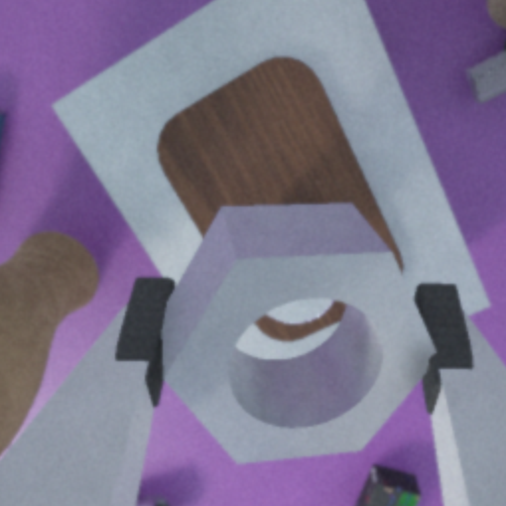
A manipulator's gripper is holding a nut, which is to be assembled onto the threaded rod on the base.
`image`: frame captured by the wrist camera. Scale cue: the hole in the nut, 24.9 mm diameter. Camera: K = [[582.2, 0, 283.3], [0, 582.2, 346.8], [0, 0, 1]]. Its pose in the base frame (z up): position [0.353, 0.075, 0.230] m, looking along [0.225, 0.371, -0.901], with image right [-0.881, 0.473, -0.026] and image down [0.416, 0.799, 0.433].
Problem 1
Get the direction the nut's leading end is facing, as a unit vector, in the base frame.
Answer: [0.12, -0.23, -0.97]
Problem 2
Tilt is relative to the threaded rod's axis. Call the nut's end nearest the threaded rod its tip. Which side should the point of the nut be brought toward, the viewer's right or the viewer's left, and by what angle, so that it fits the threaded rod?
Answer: The viewer's right, 12.8°
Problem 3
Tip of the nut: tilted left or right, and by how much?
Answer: Left by 12.8°
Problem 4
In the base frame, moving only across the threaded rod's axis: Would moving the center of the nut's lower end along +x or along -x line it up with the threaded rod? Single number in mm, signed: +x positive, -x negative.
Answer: 3
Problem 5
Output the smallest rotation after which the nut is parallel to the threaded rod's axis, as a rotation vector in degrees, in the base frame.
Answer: [13, 7, 0]
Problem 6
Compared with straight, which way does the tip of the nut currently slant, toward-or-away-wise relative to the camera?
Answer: Toward the camera
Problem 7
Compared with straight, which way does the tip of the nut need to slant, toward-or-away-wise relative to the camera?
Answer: Away from the camera
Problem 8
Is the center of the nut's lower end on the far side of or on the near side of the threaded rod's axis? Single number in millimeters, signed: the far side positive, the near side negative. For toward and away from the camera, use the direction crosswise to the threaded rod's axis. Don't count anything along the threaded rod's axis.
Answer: -10
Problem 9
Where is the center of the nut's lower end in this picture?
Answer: (282, 304)
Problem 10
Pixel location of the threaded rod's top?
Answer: (294, 282)
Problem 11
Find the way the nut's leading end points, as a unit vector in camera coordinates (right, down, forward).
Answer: [-0.19, -0.55, 0.81]
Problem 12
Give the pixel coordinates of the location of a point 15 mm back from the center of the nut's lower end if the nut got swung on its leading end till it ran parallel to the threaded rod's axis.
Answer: (280, 338)
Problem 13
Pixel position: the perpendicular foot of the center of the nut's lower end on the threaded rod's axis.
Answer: (292, 351)
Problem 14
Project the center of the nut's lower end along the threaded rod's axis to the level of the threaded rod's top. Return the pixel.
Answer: (287, 245)
